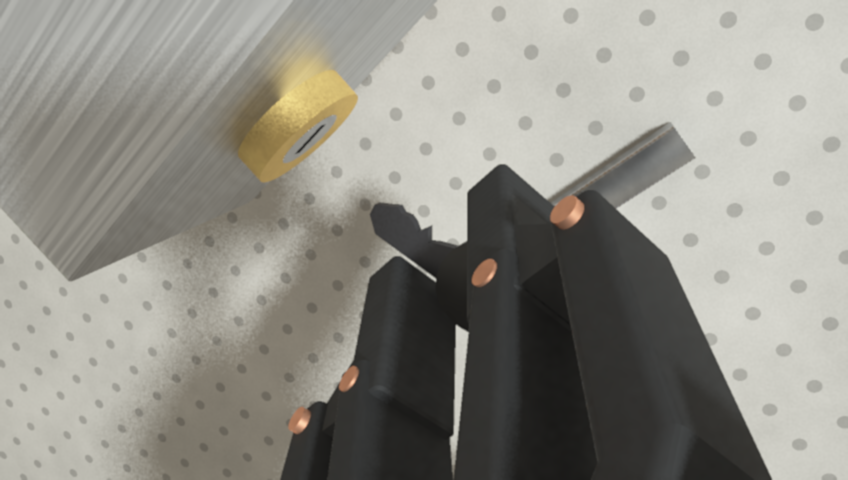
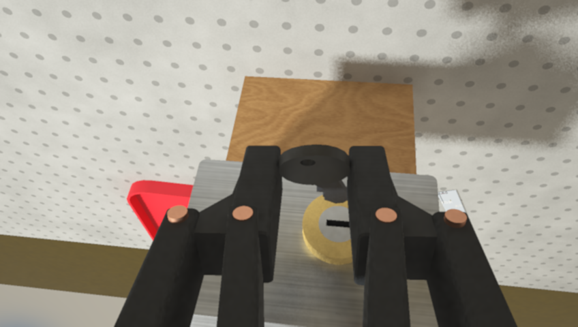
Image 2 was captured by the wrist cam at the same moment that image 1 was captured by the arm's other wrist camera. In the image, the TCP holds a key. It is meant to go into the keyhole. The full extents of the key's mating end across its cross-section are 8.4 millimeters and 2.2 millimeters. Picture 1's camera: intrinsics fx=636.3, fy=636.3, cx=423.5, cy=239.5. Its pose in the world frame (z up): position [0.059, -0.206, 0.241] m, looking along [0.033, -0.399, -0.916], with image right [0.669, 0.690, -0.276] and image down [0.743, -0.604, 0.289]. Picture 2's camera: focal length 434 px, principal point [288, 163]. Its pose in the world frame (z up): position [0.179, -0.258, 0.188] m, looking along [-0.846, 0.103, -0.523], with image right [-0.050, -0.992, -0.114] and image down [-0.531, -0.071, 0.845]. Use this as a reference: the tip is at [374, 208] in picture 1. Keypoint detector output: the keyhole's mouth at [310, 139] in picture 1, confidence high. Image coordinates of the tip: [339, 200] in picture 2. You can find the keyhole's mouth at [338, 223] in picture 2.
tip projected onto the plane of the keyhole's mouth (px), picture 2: [336, 224]
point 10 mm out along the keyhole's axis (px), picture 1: [342, 175]

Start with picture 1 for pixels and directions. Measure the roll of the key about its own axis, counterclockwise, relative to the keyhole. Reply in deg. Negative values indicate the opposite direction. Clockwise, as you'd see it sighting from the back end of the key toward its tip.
+4
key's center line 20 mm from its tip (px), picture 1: [453, 265]
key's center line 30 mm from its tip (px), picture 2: [311, 162]

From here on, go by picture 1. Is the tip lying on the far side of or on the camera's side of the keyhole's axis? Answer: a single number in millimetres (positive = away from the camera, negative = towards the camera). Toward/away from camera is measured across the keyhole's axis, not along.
-0.5
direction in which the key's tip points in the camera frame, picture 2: [0.34, 0.41, 0.85]
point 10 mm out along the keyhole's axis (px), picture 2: [339, 211]
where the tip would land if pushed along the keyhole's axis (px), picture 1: [311, 137]
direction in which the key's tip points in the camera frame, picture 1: [-0.79, -0.57, 0.21]

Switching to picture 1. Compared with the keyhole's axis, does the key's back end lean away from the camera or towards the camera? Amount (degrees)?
towards, 14°

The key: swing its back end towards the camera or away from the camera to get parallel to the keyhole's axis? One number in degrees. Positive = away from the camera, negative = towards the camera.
+14

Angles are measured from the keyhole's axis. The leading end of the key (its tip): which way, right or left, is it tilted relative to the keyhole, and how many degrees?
Left, 11°
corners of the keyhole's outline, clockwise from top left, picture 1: [320, 125], [326, 123], [299, 152], [293, 154]
